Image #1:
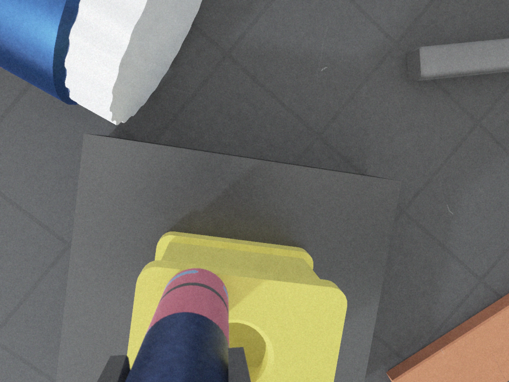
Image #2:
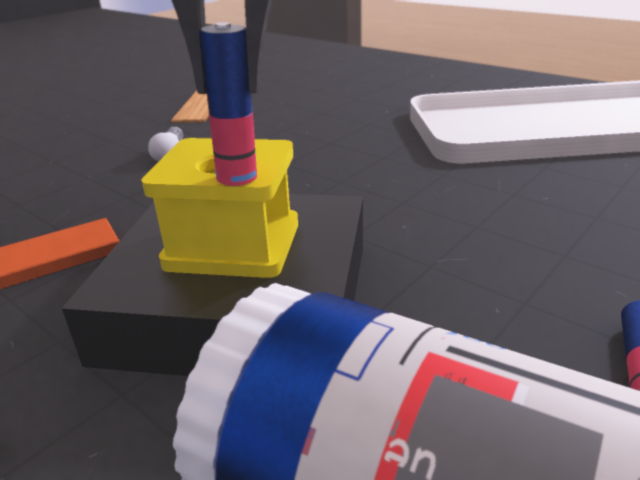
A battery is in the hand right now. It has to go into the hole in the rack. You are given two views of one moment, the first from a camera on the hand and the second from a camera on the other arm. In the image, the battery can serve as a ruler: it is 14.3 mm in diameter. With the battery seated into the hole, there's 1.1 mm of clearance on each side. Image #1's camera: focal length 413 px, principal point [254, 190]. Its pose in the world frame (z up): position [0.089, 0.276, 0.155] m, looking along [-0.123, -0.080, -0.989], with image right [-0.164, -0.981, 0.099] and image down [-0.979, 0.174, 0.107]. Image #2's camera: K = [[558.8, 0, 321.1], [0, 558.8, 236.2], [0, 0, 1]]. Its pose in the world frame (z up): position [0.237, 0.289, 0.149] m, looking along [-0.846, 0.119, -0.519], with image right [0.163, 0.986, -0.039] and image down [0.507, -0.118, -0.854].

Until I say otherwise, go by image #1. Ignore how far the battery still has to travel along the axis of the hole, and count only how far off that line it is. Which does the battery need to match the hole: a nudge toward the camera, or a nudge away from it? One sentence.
It needs a nudge away from the camera.
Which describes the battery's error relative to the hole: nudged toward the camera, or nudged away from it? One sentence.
It's nudged toward the camera.
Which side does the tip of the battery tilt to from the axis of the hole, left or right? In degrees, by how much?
right, 1.8°
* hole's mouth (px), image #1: [232, 359]
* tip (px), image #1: [195, 299]
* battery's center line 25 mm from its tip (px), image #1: [184, 357]
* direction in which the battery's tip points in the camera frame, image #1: [-0.07, -0.11, 0.99]
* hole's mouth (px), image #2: [220, 162]
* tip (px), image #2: [236, 177]
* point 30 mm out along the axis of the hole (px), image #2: [209, 82]
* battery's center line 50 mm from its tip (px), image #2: [222, 28]
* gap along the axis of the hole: 0.4 mm
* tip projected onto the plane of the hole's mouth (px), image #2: [237, 178]
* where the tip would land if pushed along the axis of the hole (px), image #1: [195, 298]
